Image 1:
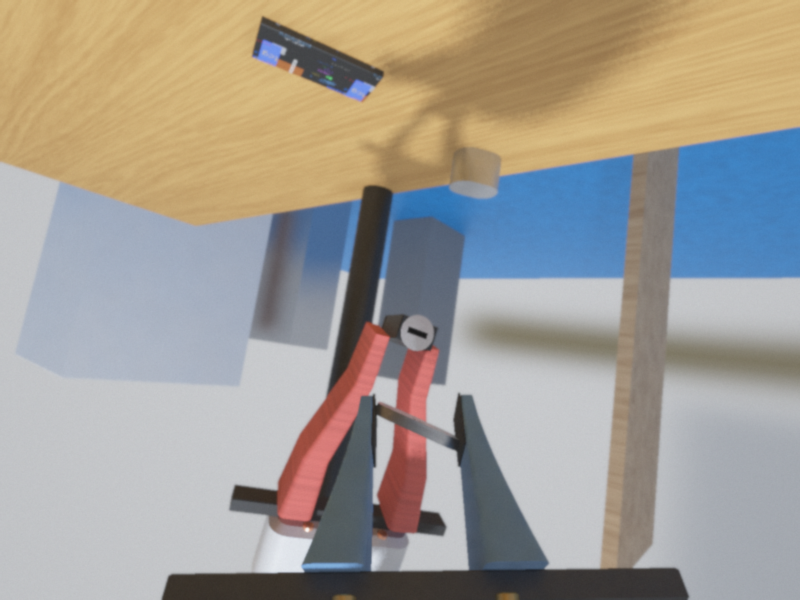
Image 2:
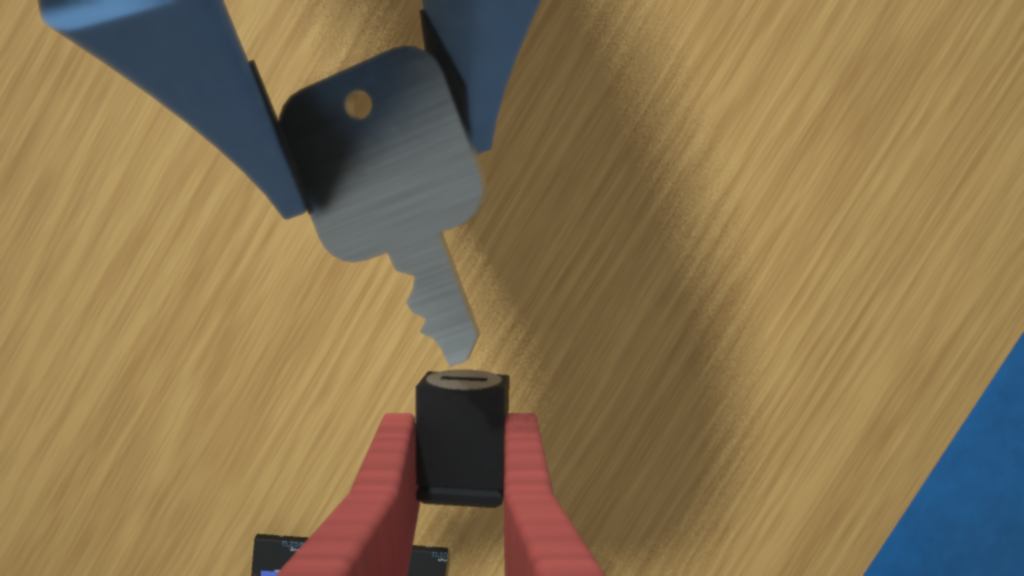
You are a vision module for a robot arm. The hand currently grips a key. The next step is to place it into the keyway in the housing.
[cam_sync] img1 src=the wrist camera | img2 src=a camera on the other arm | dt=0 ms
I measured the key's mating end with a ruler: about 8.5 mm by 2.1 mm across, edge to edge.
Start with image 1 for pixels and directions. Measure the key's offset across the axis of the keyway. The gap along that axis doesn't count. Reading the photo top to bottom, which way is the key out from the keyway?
Toward the bottom

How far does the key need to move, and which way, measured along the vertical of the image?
32.4 mm toward the top

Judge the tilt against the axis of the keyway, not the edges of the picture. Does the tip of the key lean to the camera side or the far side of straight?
It leans to the far side, by 22°.

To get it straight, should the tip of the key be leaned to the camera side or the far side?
Lean it 22° to the camera side.

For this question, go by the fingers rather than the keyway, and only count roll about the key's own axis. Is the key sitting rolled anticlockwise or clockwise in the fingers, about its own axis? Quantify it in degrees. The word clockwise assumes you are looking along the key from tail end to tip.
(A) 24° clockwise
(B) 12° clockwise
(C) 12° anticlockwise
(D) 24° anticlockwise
A

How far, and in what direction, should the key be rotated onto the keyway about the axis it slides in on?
6 degrees counterclockwise

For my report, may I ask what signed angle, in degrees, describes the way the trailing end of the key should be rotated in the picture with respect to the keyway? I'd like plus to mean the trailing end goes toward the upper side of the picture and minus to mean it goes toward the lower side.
-3°

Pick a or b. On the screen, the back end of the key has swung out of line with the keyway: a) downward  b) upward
b
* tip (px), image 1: [412, 418]
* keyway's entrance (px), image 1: [417, 332]
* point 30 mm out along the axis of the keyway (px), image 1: [451, 333]
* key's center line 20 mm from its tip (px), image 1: [414, 421]
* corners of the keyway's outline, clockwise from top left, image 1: [408, 326], [428, 333], [426, 339], [406, 332]
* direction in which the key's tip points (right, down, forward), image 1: [0.00, 0.20, 0.98]
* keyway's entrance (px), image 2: [464, 378]
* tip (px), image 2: [459, 362]
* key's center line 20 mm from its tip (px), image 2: [411, 234]
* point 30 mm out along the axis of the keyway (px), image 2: [466, 223]
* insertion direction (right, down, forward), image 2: [-0.02, 0.99, 0.14]
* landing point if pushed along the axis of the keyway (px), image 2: [458, 435]
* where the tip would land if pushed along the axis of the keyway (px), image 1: [401, 412]
